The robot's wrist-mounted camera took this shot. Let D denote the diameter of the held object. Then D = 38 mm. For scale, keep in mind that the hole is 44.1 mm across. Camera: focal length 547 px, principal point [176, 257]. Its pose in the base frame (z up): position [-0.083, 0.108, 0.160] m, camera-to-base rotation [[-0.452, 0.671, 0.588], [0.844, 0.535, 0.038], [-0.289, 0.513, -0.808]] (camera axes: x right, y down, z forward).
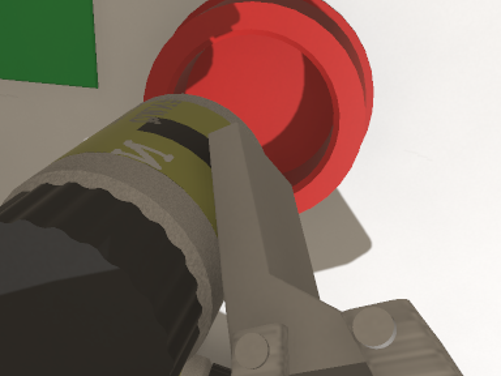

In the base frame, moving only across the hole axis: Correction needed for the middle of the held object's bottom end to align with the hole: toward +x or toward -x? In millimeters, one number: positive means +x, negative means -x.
-5.4
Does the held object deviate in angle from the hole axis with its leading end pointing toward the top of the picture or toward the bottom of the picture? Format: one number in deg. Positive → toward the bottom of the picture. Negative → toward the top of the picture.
1
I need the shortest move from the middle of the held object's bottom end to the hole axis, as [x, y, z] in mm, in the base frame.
[-5.4, 5.2, 0.0]
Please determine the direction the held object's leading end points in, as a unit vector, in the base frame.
[-0.01, 0.05, -1.00]
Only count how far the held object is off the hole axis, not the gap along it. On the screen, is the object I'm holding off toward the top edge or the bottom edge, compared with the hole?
bottom
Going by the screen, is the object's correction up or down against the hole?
The correction is up on the screen.
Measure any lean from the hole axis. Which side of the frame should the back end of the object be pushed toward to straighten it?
Right
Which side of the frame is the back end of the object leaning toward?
Left
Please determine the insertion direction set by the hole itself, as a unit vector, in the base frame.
[0.00, 0.00, -1.00]
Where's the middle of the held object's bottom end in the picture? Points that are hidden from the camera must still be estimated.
[188, 177]
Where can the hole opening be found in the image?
[247, 123]
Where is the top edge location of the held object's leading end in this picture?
[189, 101]
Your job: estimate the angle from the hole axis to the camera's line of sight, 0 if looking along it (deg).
21
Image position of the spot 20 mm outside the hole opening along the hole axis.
[232, 150]
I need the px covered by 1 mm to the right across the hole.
3.7
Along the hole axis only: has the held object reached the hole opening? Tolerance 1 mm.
no
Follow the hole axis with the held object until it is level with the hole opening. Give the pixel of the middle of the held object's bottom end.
[221, 129]
